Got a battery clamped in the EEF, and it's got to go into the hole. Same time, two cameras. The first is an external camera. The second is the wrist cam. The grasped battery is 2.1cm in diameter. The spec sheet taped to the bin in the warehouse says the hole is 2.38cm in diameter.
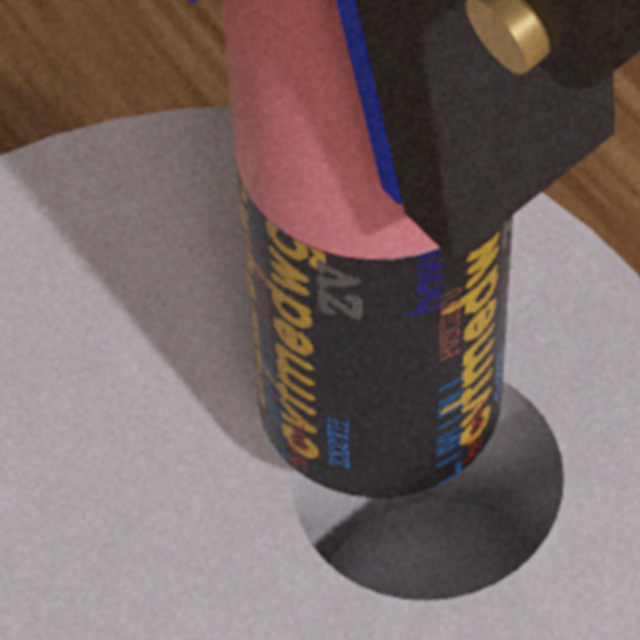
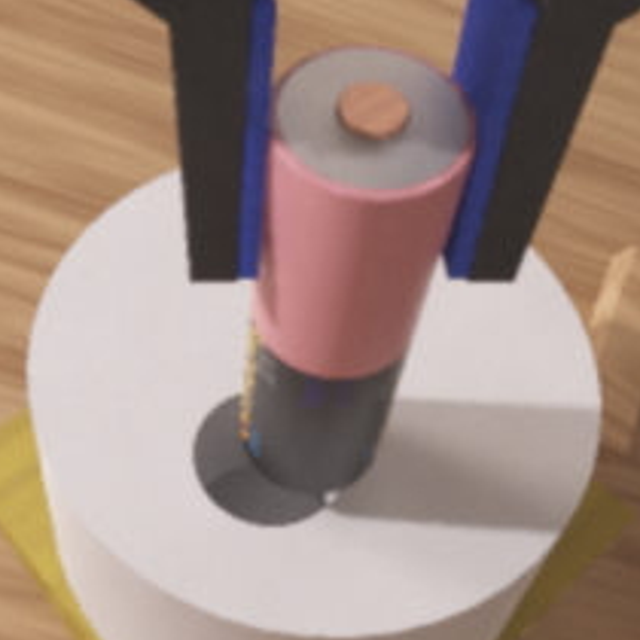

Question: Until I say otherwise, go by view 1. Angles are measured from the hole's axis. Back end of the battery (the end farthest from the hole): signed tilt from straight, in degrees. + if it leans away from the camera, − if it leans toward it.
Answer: 2°
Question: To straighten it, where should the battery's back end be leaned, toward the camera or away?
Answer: It should be leaned toward the camera.
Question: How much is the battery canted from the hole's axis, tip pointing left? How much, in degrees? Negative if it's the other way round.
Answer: 3
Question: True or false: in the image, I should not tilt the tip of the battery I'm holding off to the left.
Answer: True
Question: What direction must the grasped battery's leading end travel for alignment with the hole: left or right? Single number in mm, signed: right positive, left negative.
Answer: 3.5
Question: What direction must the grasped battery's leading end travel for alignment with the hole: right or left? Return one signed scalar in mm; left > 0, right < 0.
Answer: -3.5
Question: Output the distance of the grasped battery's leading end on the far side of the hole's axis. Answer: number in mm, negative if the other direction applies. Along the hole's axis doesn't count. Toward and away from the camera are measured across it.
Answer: 4.6
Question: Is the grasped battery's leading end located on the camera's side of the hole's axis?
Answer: No
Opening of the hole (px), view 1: [427, 478]
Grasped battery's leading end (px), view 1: [379, 395]
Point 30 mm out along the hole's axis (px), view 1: [412, 293]
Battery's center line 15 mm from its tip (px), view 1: [378, 296]
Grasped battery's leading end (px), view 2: [309, 430]
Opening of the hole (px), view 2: [268, 455]
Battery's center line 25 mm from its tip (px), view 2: [326, 345]
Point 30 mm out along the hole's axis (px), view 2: [282, 347]
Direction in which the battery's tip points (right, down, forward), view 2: [0.00, 0.60, 0.80]
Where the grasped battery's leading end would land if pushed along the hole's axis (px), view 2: [305, 453]
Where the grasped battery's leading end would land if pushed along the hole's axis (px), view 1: [384, 437]
